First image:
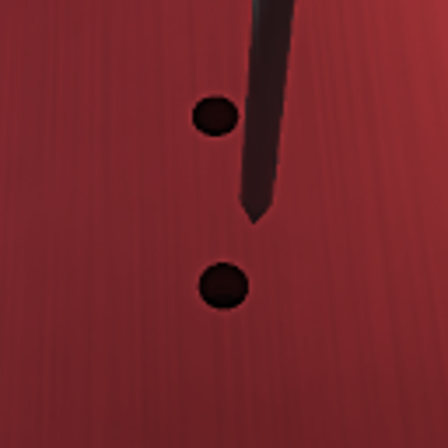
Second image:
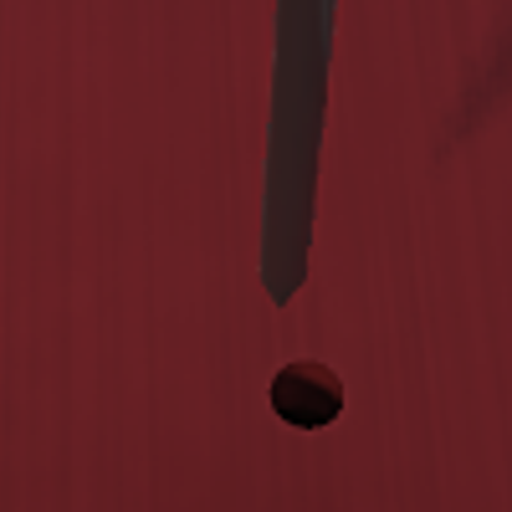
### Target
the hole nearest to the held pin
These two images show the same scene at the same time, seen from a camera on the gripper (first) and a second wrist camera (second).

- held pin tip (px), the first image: (253, 222)
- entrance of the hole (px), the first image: (223, 286)
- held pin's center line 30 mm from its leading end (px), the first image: (269, 49)
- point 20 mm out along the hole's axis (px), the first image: (225, 194)
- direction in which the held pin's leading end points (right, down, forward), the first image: [-0.02, 0.60, 0.80]
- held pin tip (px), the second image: (279, 305)
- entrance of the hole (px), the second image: (307, 394)
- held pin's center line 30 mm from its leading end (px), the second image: (302, 51)
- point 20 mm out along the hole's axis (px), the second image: (329, 257)
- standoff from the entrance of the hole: 13.9 mm
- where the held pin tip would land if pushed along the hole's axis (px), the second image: (267, 397)
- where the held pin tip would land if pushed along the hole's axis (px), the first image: (250, 283)
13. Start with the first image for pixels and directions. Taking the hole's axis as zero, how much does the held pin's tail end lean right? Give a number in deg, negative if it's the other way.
1.1
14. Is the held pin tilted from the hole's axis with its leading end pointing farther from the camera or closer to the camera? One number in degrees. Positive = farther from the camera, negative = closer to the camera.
-0.3
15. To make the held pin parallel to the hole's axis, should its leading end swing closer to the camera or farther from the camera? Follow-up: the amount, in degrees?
farther, 0.3°
